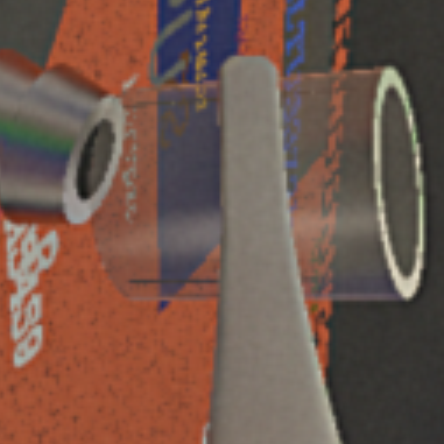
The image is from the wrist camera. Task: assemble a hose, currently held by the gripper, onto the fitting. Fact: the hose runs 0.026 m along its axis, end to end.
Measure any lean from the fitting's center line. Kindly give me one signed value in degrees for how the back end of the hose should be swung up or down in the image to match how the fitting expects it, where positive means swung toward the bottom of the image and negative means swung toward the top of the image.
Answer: +17°
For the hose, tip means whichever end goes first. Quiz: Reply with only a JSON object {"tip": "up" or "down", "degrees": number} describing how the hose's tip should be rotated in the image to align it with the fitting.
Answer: {"tip": "up", "degrees": 17}
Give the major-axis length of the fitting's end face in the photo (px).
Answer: 134
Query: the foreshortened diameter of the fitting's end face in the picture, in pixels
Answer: 48
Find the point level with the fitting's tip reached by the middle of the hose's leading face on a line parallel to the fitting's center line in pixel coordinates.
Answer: x=91, y=178
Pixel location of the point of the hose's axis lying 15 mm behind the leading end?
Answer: x=285, y=185
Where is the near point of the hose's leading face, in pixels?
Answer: x=87, y=182
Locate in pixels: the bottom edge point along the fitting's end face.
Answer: x=75, y=224
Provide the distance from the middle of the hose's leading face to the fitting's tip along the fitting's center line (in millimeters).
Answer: 5
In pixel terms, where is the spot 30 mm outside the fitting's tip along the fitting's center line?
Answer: x=398, y=251
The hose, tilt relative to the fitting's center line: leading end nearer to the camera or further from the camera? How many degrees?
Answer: 7° further
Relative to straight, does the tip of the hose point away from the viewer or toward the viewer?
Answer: away
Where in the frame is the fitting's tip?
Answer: x=95, y=159
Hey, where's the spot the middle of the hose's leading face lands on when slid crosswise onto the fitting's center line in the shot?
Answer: x=140, y=173
